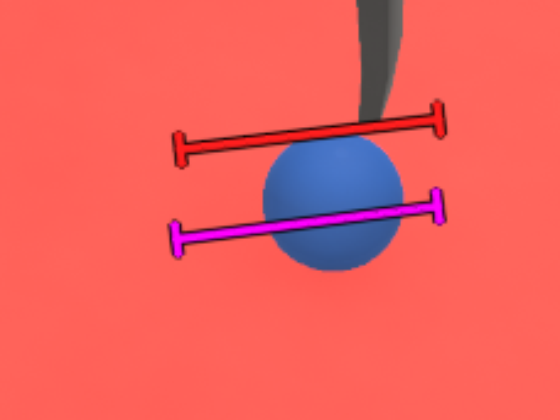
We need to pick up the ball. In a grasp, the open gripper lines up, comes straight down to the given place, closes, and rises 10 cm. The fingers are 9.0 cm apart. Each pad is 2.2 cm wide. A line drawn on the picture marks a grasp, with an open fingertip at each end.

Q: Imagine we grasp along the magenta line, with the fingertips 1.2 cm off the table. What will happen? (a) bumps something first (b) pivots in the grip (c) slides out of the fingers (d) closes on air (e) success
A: e
